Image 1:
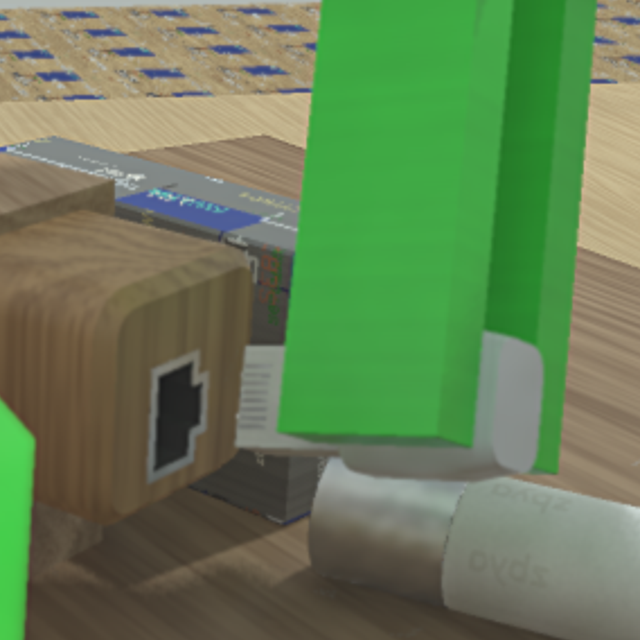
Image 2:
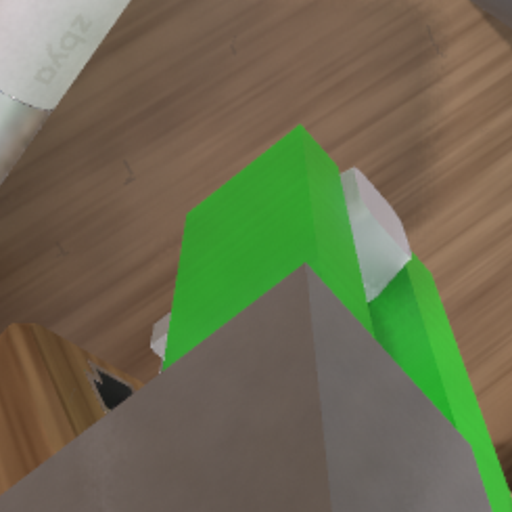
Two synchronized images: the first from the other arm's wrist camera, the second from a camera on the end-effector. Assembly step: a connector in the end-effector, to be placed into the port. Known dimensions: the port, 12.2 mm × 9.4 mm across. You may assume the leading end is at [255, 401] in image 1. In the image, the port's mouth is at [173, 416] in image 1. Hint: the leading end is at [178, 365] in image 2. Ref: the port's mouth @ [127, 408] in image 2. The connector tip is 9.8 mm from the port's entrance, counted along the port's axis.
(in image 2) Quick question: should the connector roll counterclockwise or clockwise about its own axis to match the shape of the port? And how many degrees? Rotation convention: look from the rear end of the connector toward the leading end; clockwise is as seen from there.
25.2 degrees counterclockwise
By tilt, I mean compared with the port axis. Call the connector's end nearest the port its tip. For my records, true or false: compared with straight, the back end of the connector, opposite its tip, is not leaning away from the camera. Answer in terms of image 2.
True
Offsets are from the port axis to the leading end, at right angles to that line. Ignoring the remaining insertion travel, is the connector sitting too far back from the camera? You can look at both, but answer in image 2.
No.
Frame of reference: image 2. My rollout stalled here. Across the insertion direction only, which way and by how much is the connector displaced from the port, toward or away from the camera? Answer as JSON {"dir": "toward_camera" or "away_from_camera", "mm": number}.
{"dir": "toward_camera", "mm": 4.4}
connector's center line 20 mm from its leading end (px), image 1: [405, 403]
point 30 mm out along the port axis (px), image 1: [394, 485]
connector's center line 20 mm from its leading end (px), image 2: [298, 274]
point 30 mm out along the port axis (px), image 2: [279, 239]
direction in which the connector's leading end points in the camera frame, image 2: [-0.76, 0.63, 0.15]
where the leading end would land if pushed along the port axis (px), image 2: [126, 423]
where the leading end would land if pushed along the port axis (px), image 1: [186, 380]
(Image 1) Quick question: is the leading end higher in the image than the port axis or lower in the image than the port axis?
higher
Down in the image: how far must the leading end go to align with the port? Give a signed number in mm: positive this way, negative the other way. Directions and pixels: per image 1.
4.5
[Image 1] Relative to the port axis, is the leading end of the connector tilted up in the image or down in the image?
down
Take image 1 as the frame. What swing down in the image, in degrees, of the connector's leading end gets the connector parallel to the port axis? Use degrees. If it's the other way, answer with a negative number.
-12.8
